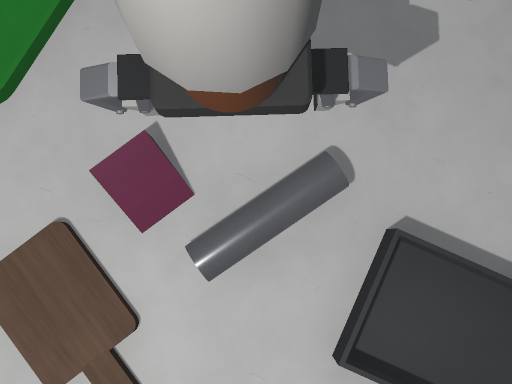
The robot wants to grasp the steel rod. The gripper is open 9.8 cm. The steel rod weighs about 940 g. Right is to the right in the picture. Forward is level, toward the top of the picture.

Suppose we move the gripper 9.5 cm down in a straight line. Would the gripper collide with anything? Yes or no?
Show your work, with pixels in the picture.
Path of the gripper's tip: (237, 101) to (241, 128)
Height above the table: 11.8 cm to 2.3 cm
Nothing is in the way.
Answer: No
